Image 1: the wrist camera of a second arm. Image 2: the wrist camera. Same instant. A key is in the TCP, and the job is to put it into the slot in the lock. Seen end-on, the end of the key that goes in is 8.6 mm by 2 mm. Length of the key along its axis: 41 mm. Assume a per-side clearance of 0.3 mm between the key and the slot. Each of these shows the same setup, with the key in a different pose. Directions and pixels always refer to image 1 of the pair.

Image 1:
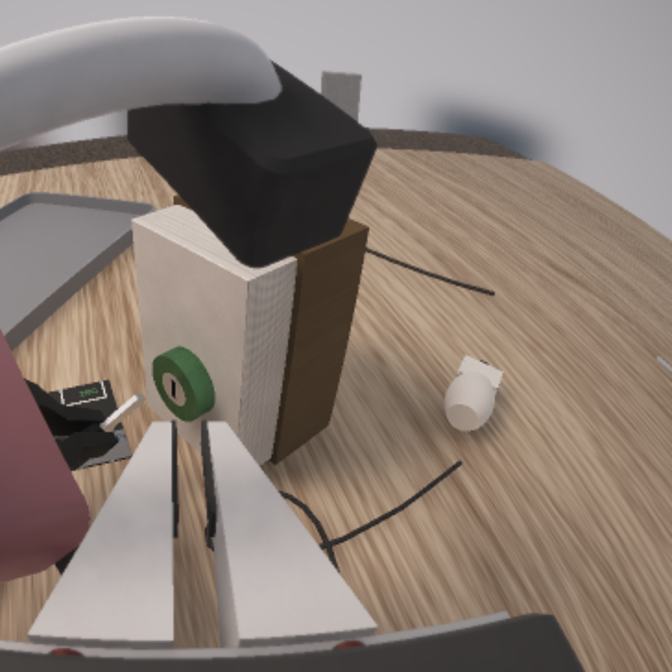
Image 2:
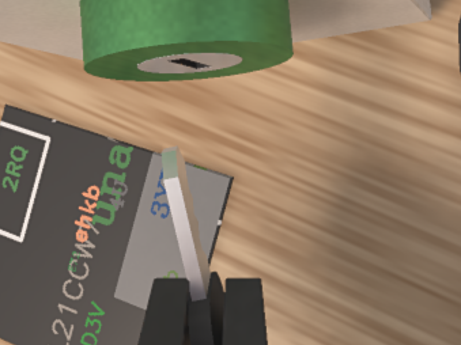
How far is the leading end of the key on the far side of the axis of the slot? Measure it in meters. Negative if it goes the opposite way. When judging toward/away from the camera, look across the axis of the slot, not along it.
0.0019
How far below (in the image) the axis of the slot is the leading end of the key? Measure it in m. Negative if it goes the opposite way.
-0.0033
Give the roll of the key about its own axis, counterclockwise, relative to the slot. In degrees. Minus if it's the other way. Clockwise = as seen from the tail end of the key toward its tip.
-19
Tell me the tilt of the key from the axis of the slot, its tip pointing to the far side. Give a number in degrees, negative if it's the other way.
-14
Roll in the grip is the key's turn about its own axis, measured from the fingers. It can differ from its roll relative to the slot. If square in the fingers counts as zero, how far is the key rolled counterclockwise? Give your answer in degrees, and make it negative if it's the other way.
0
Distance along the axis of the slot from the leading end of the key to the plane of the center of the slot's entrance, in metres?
0.0117 m

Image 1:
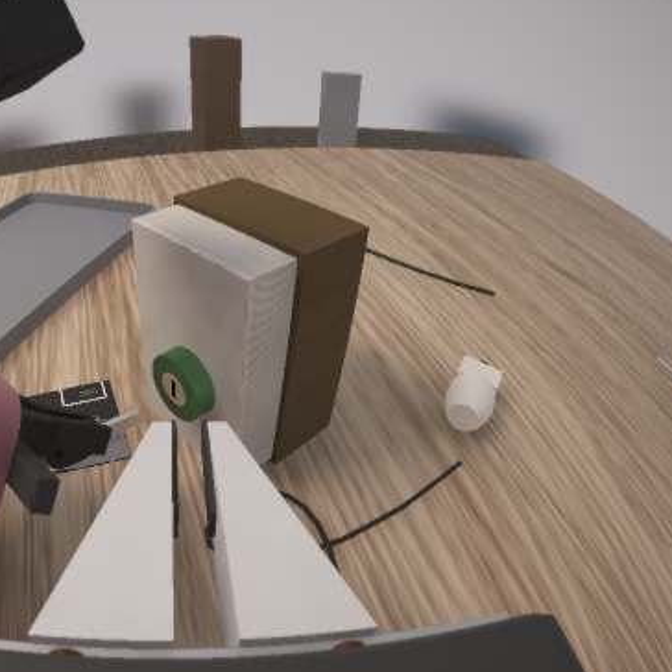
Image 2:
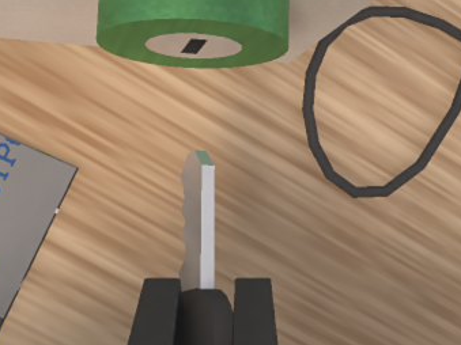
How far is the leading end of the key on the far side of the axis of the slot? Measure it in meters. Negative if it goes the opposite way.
0.0011
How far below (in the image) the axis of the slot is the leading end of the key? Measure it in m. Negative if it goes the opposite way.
0.0032
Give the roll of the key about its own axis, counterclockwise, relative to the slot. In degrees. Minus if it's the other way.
-11
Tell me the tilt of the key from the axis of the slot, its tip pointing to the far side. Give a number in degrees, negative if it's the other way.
6
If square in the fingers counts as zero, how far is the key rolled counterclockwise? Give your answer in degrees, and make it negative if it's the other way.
-27
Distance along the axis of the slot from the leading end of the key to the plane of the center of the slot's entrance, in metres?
0.0158 m

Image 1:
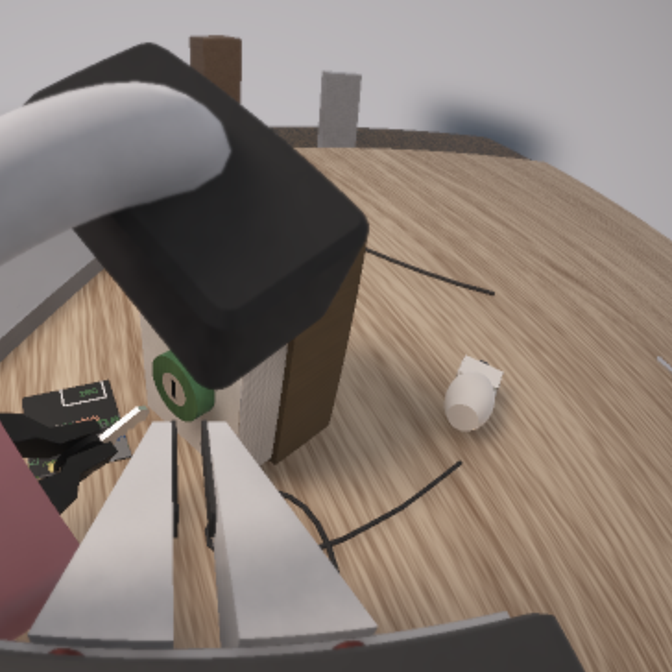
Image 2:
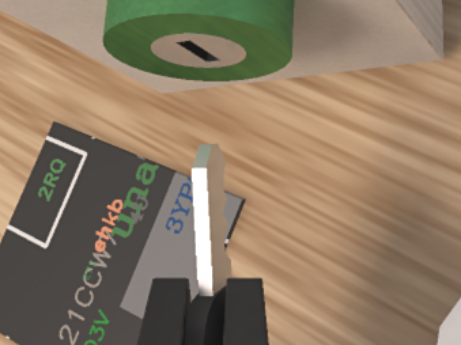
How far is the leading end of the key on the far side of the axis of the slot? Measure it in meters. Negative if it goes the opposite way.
-0.0045
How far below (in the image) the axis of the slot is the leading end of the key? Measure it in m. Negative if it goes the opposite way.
0.0016
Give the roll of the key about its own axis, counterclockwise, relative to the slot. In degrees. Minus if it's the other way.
-11
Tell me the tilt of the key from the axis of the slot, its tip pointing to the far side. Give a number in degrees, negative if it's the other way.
-16
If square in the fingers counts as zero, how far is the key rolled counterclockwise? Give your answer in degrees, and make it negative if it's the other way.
16
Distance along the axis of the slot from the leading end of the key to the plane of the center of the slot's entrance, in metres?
0.0156 m

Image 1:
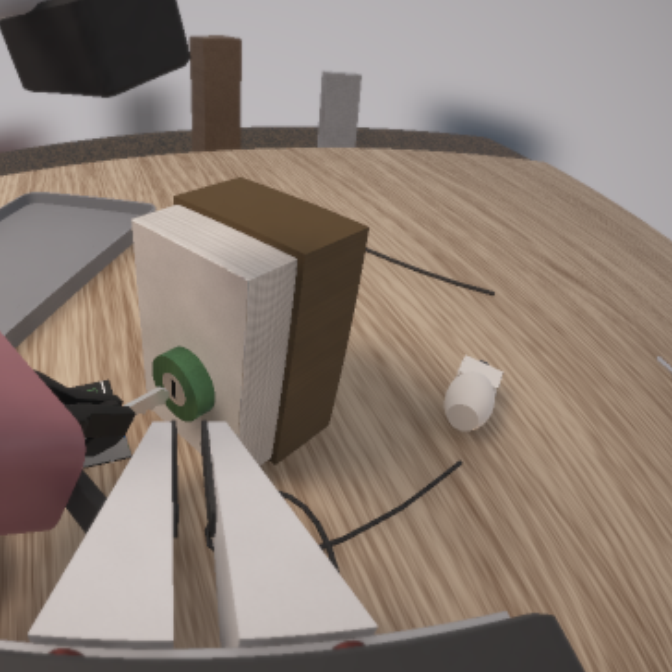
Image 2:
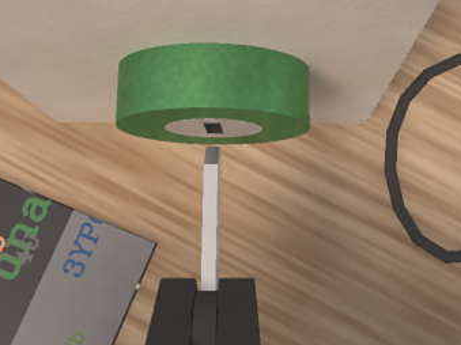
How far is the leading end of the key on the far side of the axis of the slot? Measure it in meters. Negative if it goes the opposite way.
0.0000
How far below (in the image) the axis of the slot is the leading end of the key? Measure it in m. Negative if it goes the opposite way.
0.0000
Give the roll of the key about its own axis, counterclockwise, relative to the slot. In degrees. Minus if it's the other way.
0
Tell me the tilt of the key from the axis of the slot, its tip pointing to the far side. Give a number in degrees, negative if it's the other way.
0
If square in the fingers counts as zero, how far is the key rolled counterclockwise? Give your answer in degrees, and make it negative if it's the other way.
0
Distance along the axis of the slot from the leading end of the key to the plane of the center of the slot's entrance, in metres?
0.0031 m

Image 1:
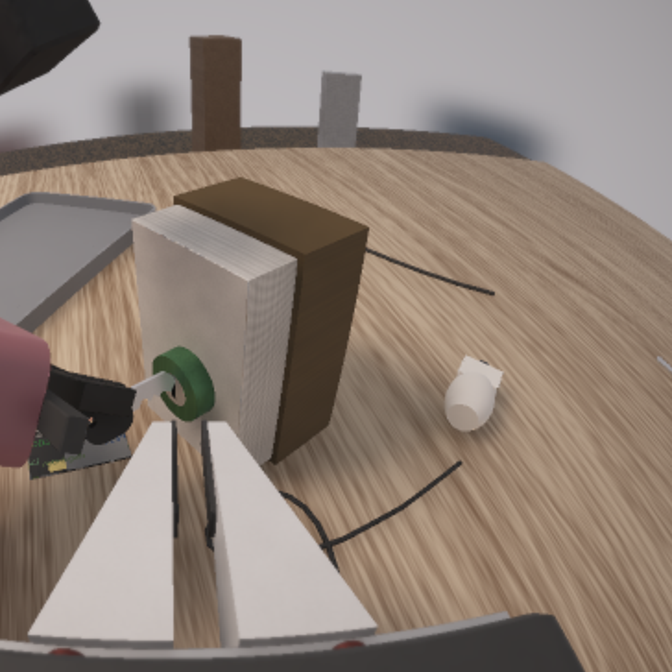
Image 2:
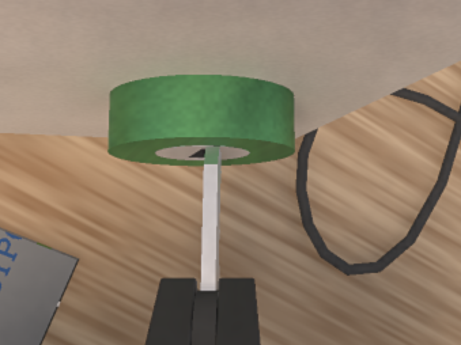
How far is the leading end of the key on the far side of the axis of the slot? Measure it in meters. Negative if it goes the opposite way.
-0.0044
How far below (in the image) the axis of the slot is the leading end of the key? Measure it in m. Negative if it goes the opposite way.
-0.0038
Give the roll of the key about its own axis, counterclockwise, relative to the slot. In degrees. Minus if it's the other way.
19
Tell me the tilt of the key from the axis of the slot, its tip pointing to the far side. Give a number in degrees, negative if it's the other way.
-1
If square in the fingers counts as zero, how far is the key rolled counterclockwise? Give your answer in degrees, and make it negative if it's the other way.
0
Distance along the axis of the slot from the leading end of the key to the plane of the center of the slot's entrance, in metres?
0.0002 m

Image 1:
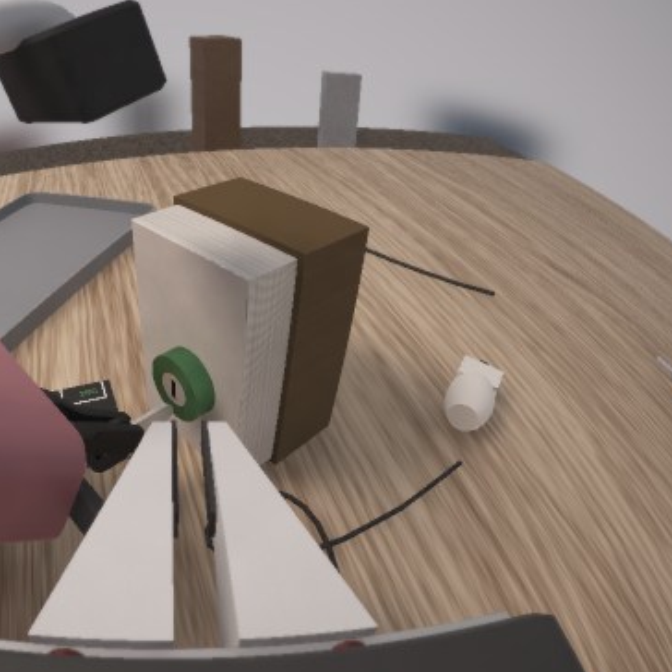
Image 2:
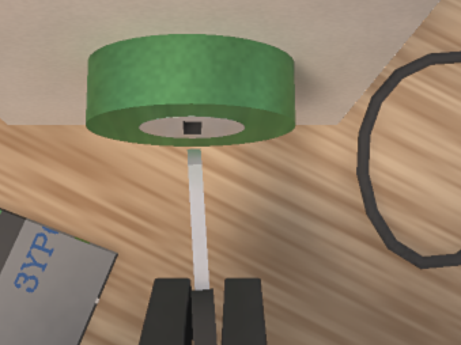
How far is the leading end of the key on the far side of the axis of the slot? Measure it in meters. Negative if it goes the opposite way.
0.0069
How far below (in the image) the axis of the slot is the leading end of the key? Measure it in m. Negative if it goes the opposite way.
0.0063
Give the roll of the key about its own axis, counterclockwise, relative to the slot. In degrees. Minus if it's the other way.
1
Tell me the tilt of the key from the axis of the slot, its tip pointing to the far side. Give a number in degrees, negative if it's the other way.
4
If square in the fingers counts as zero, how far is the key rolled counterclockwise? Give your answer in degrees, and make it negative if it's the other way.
-5
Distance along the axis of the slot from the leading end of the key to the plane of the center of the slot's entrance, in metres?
0.0015 m
